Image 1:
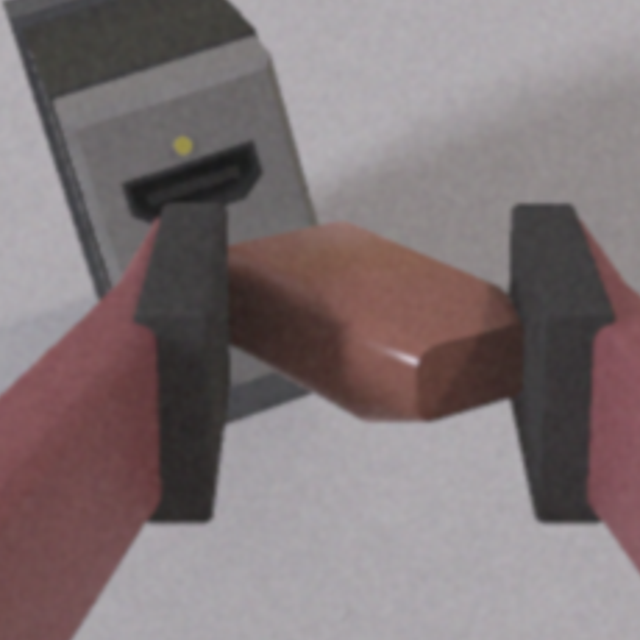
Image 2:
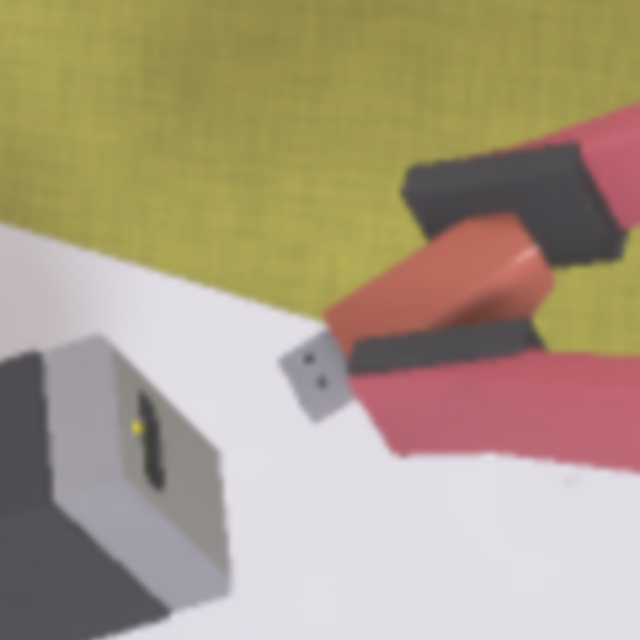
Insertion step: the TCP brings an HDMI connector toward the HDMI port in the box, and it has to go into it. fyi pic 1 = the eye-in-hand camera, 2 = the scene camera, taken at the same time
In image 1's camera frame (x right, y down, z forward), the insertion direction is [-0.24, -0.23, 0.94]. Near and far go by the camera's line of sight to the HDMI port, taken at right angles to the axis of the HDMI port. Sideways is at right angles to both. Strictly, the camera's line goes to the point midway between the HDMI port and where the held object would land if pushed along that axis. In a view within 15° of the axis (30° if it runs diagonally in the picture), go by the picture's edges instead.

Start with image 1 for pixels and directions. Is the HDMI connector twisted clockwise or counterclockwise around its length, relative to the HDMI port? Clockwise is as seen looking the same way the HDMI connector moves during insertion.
clockwise
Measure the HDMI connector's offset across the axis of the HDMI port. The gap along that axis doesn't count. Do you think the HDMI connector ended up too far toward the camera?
No
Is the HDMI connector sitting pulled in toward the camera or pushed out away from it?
Pushed out away from the camera, 0.8 mm.
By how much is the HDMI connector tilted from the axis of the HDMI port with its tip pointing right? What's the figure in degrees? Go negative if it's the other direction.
-19
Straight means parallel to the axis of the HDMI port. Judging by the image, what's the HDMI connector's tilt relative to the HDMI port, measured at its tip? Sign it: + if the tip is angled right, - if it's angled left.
-19°
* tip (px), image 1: [238, 256]
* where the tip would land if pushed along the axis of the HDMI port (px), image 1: [201, 191]
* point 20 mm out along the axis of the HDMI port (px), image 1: [227, 243]
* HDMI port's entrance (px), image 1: [195, 187]
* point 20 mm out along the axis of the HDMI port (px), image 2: [277, 403]
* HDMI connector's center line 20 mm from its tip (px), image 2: [416, 321]
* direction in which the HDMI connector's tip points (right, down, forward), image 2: [-0.83, 0.54, 0.16]
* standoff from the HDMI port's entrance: 22.9 mm
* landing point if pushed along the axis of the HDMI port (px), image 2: [153, 443]
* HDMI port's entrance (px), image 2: [152, 443]
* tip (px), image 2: [297, 396]
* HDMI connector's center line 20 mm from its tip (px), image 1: [346, 309]
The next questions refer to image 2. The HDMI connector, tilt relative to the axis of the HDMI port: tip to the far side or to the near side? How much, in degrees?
14° to the near side
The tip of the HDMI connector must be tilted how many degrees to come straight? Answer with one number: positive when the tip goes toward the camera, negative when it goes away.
-14°
